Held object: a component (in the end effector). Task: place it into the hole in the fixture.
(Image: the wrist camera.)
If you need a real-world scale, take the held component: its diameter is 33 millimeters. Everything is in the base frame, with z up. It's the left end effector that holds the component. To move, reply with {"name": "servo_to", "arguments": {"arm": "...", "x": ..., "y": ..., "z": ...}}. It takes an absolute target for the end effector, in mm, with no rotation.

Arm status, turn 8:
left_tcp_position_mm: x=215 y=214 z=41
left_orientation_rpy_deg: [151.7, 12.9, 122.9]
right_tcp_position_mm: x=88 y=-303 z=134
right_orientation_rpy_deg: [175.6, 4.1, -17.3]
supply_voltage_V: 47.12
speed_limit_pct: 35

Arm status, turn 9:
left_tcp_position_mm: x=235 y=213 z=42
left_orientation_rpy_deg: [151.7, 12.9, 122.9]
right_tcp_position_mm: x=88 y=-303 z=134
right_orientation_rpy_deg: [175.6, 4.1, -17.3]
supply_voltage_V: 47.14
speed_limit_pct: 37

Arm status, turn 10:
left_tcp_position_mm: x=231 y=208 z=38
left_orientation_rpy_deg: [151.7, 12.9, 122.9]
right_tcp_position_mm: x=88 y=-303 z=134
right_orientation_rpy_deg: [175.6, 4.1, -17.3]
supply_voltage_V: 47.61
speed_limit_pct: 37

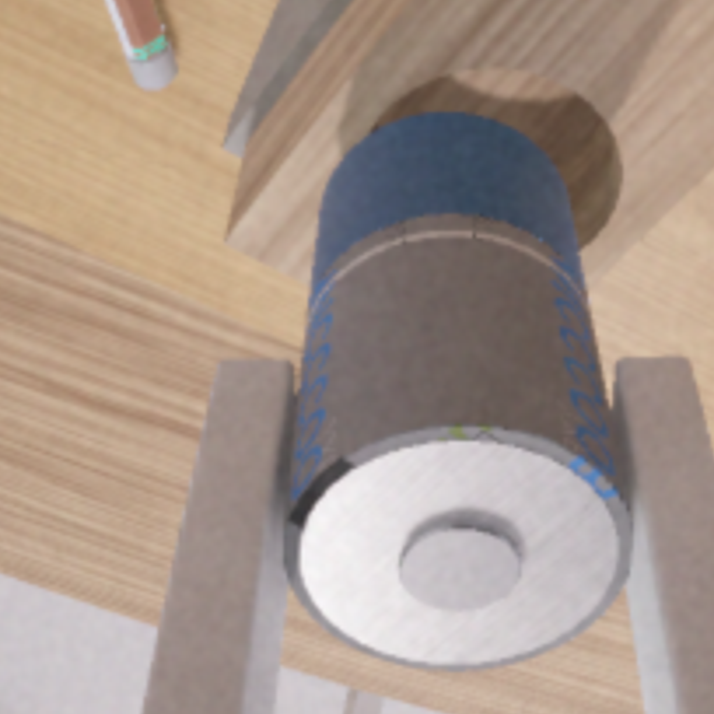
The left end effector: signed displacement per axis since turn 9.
x=-4 y=-5 z=-4
